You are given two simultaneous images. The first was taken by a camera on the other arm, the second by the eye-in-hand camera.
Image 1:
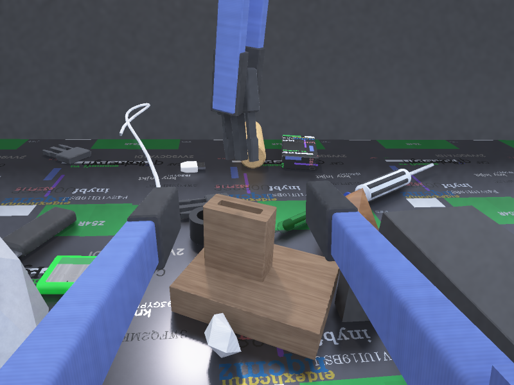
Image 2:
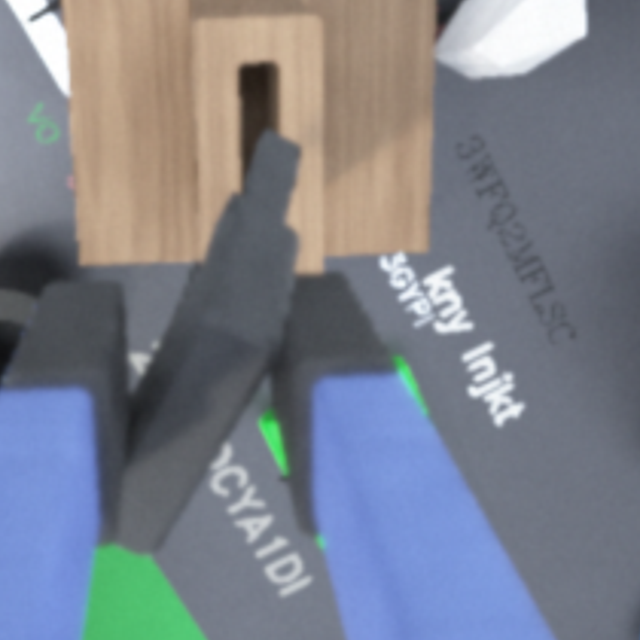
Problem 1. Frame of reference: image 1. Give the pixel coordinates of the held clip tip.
(241, 160)
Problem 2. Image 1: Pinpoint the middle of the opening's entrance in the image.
(240, 207)
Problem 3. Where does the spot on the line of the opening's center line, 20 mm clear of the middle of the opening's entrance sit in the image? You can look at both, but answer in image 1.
(240, 177)
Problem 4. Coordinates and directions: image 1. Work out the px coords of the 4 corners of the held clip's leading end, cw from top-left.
(225, 159), (232, 158), (259, 160), (252, 162)
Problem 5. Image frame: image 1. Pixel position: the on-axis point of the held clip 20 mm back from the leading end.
(238, 125)
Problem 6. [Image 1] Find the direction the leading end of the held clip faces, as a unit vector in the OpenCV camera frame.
[0.08, 0.97, 0.22]
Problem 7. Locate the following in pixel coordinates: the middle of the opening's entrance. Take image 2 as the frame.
(260, 155)
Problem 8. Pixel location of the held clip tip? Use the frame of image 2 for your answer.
(242, 214)
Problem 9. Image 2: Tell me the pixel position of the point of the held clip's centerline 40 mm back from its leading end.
(191, 391)
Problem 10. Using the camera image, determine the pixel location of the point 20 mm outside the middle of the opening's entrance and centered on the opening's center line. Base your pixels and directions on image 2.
(270, 186)
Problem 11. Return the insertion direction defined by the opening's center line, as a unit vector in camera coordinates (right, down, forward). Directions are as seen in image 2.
[-0.05, -0.33, 0.94]
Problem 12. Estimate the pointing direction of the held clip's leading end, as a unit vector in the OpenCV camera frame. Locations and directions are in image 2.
[0.13, -0.52, 0.85]
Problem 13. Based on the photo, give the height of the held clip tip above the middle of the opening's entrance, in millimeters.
28.8 mm
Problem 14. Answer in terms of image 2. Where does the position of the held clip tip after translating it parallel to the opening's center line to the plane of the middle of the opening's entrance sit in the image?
(232, 165)
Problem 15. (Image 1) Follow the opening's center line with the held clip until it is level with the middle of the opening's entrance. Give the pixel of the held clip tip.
(240, 203)
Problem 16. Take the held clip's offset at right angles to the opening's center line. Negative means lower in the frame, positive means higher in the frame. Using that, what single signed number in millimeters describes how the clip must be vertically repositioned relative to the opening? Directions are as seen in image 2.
+1.5 mm
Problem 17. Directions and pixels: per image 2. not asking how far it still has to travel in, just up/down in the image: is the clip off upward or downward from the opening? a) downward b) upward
a
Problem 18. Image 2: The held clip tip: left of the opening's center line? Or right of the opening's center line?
left
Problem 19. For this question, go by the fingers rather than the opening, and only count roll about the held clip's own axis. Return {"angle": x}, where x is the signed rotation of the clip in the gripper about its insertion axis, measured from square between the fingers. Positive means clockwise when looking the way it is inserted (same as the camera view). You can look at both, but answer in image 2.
{"angle": 26}
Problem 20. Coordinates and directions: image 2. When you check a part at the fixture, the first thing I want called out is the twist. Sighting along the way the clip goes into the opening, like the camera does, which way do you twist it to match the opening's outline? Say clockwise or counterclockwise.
counterclockwise
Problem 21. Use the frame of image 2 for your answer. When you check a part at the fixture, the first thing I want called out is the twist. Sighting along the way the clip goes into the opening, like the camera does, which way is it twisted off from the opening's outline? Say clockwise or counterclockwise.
clockwise
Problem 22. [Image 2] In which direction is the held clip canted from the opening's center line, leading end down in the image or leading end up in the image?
up
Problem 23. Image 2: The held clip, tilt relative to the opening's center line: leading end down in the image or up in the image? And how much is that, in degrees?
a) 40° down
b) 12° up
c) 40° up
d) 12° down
b
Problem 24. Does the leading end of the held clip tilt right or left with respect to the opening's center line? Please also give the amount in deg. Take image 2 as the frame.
right, 11°
